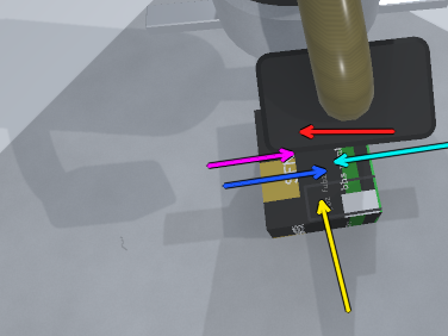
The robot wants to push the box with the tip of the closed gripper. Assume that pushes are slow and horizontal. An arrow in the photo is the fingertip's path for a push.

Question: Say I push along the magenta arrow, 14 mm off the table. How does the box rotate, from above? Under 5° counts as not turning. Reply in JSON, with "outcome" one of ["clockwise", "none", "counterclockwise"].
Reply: {"outcome": "clockwise"}

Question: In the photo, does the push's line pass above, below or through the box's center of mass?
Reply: Above it

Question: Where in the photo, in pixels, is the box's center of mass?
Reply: [315, 166]

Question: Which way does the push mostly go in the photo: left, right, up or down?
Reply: right

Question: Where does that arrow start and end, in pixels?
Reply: From [209, 165] to [291, 153]
